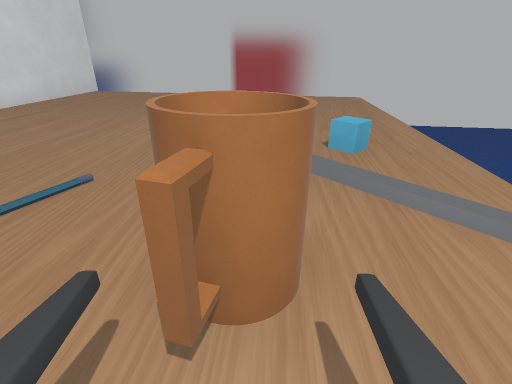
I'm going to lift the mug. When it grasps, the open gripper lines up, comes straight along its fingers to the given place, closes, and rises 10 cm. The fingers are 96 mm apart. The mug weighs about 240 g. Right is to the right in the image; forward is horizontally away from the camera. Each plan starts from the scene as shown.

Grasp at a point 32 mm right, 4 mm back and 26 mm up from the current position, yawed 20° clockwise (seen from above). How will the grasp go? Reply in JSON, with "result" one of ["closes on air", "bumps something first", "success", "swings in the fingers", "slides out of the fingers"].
{"result": "bumps something first"}

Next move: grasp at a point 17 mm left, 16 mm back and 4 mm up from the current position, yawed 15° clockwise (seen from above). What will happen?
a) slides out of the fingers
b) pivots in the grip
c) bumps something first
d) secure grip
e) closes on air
e

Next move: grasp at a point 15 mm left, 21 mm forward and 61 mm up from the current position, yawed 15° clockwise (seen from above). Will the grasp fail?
Yes

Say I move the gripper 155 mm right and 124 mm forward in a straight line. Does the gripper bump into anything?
Yes.
